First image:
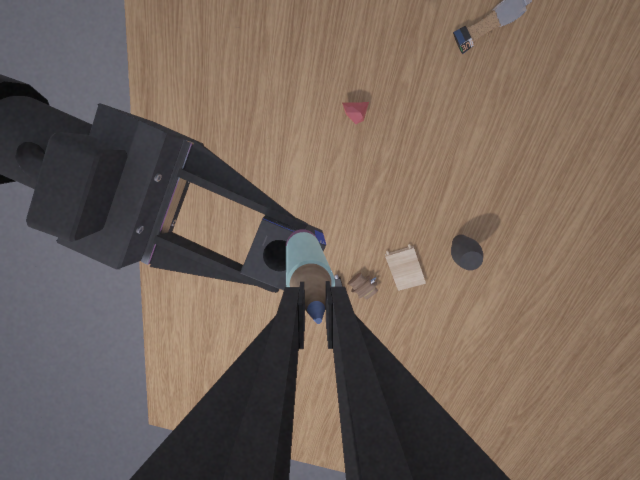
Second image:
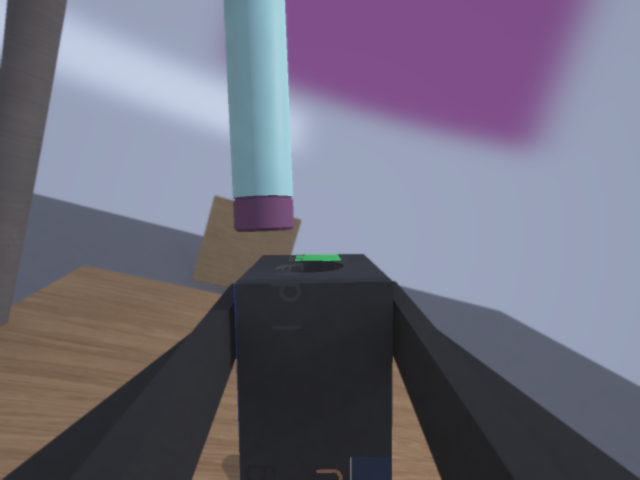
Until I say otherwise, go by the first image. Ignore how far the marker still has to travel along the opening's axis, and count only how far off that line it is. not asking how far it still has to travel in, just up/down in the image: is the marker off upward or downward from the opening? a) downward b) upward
b
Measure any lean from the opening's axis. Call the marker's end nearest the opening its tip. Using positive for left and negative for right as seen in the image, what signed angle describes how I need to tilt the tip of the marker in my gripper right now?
-3°
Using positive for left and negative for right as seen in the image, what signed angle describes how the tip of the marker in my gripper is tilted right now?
3°
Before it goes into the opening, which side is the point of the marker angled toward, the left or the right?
It's angled toward the left.
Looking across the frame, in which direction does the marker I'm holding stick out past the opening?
To the right.
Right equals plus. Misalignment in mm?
14 mm
